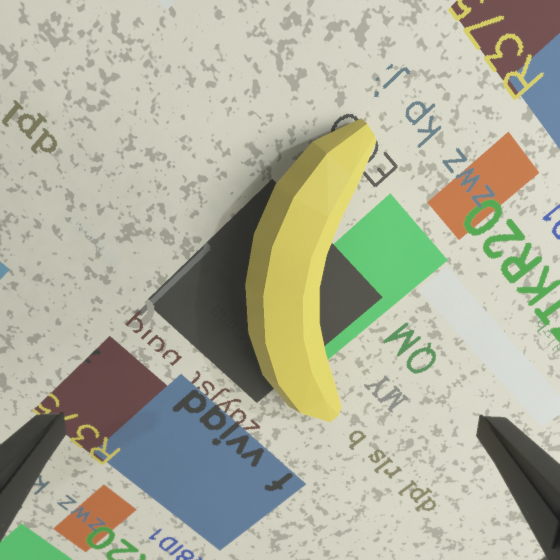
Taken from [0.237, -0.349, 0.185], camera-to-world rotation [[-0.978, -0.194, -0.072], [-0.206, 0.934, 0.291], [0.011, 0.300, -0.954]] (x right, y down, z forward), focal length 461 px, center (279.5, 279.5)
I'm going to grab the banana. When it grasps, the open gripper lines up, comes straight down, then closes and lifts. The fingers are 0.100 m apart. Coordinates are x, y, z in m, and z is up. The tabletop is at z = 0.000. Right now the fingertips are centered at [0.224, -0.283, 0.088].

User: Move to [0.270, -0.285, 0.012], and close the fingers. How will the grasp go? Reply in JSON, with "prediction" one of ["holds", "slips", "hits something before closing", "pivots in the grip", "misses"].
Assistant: {"prediction": "hits something before closing"}

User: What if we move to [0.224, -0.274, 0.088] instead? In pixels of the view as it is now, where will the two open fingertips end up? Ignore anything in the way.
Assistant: [62, 453] and [465, 455]

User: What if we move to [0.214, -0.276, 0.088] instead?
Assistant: [104, 454] and [506, 456]

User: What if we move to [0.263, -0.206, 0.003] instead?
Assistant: [48, 439] and [264, 440]

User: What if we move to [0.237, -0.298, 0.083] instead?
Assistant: [23, 349] and [436, 352]

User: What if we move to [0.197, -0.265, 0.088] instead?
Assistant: [168, 500] and [554, 501]

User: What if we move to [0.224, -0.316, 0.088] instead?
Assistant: [76, 297] and [526, 301]

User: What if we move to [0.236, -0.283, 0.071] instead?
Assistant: [47, 378] and [410, 380]
